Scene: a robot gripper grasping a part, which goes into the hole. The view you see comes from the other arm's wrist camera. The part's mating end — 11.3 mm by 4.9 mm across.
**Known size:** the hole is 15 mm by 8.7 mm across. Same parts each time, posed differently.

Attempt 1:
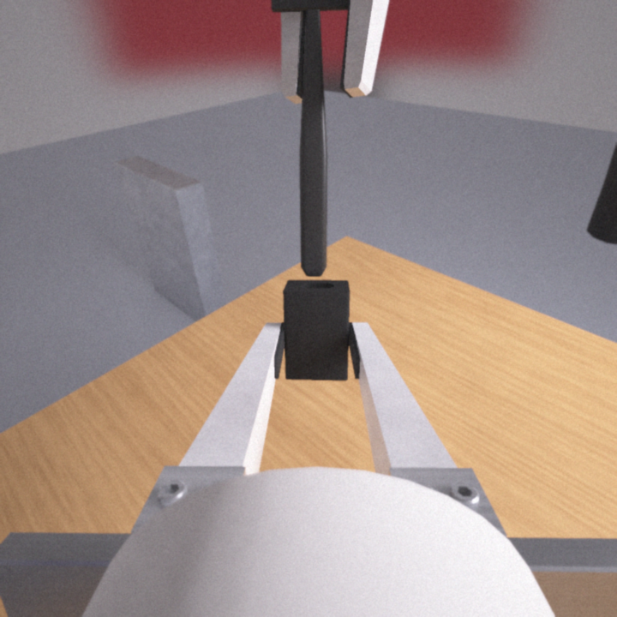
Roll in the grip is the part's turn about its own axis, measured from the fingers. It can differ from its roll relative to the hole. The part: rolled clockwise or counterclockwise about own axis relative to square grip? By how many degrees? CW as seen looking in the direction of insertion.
counterclockwise, 27.1°
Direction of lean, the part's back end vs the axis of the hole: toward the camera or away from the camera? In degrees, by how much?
0.0°
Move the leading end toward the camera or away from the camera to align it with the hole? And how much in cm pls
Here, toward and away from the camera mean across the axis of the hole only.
toward, 0.10 cm
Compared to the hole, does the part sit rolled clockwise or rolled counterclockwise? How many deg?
0.0°
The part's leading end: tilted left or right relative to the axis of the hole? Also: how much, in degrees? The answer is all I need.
0.0°
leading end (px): [313, 275]
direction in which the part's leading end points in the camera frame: [0.01, 0.95, 0.30]

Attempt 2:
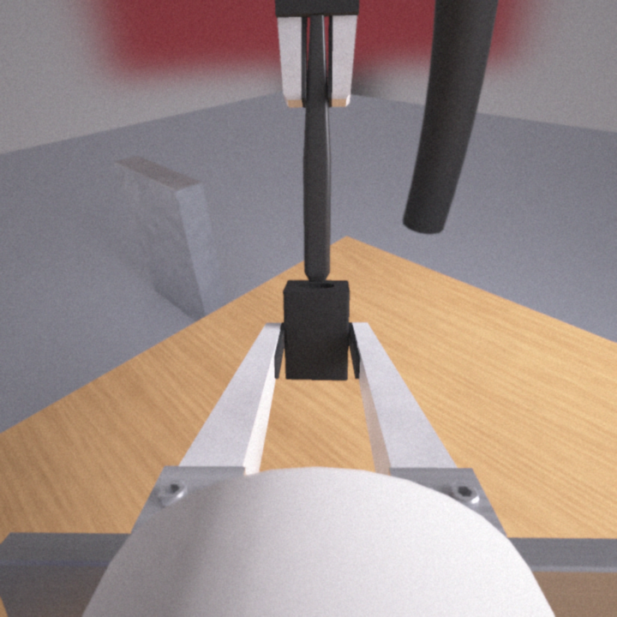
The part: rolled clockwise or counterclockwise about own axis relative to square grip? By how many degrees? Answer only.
0.0°
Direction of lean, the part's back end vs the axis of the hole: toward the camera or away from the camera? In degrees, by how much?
0.0°
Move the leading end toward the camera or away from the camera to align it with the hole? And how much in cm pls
0.00 cm
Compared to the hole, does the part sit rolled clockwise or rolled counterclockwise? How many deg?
0.0°
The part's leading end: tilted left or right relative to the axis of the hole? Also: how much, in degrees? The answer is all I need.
0.0°
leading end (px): [317, 281]
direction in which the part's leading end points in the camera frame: [0.01, 0.95, 0.30]

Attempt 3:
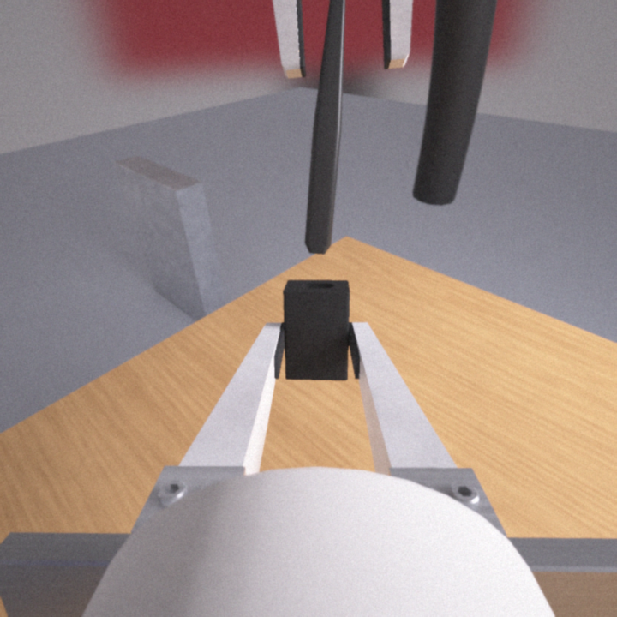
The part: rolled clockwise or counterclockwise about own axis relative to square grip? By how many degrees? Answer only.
counterclockwise, 0.4°
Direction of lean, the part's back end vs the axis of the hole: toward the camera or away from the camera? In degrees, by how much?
away, 3.0°
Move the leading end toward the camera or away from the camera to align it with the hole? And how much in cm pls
away, 0.04 cm
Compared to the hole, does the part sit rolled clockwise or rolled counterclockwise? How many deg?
0.0°
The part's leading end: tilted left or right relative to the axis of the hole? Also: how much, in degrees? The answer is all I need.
left, 4.7°
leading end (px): [317, 253]
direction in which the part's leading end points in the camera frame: [-0.08, 0.96, 0.25]

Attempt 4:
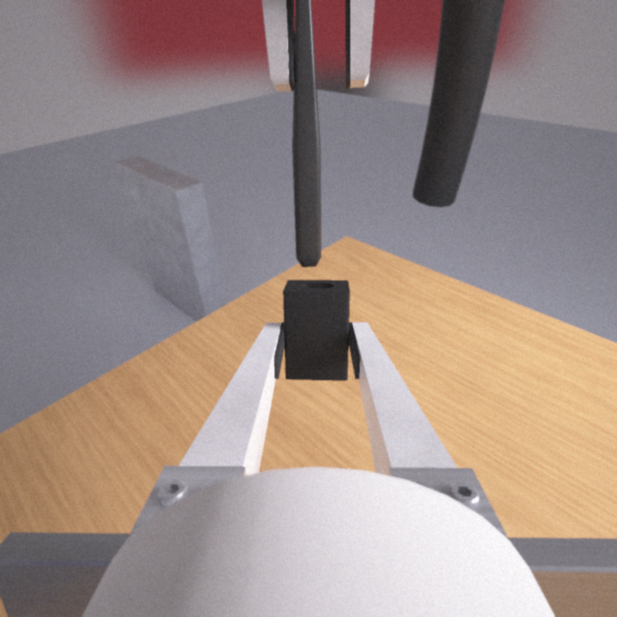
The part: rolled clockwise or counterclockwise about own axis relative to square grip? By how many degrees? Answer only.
counterclockwise, 11.2°
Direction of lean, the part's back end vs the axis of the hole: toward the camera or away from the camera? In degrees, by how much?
toward, 5.8°
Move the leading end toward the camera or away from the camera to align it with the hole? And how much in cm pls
toward, 0.52 cm
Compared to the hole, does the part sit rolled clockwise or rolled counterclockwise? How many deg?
counterclockwise, 10.2°
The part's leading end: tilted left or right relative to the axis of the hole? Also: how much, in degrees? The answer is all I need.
right, 0.7°
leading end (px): [309, 266]
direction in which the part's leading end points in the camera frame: [0.02, 0.92, 0.40]
